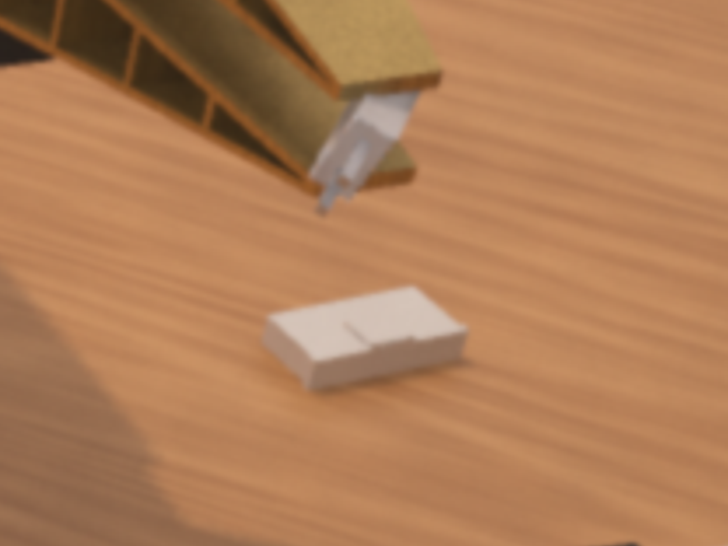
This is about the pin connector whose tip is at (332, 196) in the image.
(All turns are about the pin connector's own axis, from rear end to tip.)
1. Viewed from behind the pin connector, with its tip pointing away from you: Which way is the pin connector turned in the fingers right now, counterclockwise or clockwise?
Counterclockwise
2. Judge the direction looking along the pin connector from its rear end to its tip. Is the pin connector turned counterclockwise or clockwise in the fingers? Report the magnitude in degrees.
20° counterclockwise
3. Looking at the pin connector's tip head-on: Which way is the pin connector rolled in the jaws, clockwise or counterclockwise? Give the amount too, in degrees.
20° clockwise
